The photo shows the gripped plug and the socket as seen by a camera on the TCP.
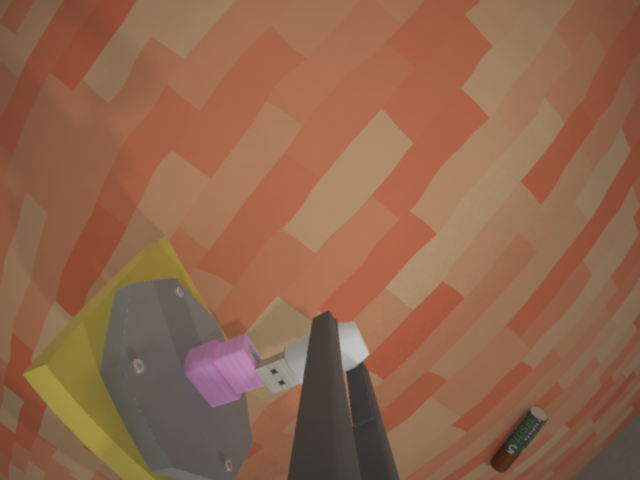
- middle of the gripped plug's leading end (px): (263,378)
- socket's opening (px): (256,358)
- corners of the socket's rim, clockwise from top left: (249,342), (265,366), (264,374), (248,350)
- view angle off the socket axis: 70.7 deg
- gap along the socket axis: 3.3 mm
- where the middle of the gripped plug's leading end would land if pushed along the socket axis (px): (254,381)
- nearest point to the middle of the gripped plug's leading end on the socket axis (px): (264,355)
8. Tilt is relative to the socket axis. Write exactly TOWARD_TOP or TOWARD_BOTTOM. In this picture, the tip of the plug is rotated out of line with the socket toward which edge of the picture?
TOWARD_BOTTOM
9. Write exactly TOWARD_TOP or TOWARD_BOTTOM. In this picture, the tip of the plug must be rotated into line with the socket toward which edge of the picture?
TOWARD_TOP
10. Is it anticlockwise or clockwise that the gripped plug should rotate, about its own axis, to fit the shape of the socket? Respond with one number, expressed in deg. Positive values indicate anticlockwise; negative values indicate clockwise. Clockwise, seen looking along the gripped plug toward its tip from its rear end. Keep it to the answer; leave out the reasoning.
3.3
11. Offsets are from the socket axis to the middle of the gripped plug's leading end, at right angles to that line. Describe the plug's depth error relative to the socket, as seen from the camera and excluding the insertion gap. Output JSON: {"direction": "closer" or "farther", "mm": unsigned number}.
{"direction": "closer", "mm": 10.8}
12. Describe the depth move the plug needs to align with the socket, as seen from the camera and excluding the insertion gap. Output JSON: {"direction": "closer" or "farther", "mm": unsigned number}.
{"direction": "farther", "mm": 10.8}
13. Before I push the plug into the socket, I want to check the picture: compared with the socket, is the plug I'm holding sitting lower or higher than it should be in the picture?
lower
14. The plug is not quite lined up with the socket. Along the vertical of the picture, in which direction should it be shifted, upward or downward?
Upward
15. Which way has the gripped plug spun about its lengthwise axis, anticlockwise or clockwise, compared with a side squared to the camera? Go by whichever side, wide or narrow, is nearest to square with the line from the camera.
anticlockwise
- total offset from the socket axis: 13.2 mm
